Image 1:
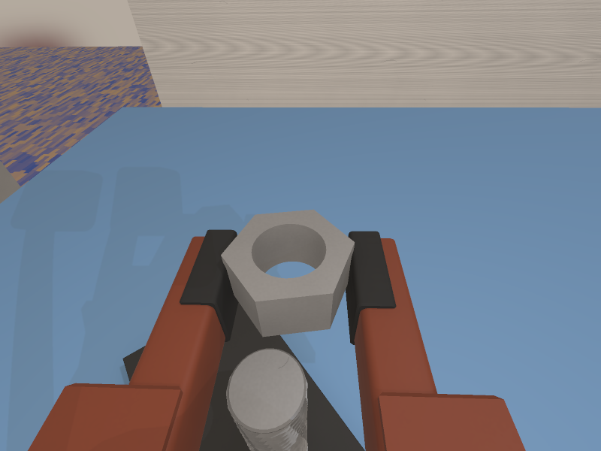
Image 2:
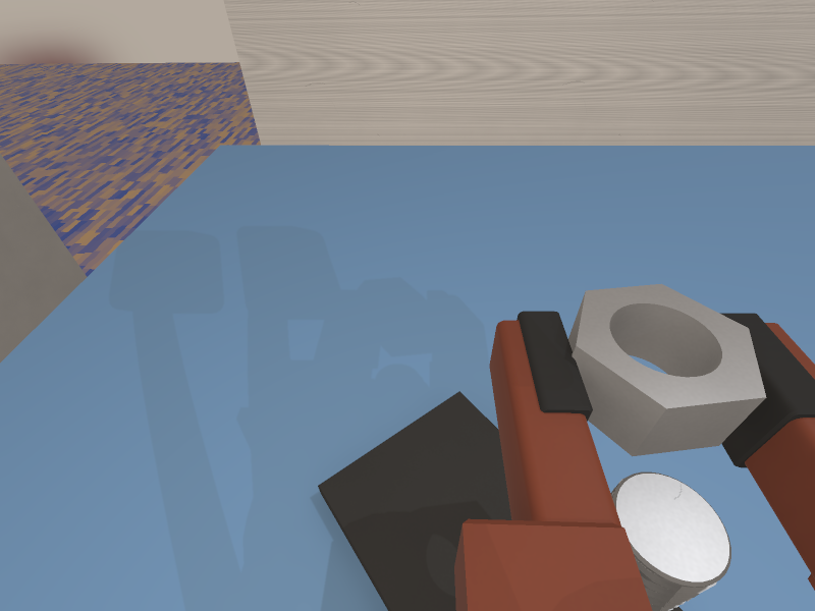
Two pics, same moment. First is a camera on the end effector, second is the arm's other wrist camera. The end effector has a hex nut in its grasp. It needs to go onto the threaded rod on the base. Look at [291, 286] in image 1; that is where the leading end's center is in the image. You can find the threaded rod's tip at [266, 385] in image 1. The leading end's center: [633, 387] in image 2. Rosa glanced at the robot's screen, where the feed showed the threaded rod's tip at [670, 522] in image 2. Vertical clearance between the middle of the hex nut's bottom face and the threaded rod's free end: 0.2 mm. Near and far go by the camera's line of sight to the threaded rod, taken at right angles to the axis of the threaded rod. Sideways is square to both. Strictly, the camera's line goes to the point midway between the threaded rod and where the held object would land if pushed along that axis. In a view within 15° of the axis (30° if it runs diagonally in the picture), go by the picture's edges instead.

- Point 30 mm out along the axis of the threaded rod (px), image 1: [250, 320]
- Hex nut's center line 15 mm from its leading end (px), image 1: [289, 253]
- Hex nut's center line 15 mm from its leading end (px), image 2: [659, 343]
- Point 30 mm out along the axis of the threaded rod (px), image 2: [769, 434]
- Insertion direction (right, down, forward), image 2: [0.01, 0.74, 0.68]
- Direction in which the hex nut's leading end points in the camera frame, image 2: [0.02, 0.74, 0.67]
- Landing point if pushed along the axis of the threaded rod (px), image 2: [633, 388]
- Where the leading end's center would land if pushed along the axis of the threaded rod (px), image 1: [291, 286]

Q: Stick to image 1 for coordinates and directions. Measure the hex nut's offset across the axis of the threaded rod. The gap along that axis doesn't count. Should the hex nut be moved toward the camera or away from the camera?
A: toward the camera

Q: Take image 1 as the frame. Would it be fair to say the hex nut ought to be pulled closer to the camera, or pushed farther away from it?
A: pulled

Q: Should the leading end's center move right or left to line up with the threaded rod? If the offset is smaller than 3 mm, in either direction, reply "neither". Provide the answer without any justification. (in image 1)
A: Left

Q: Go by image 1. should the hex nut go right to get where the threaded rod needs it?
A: no
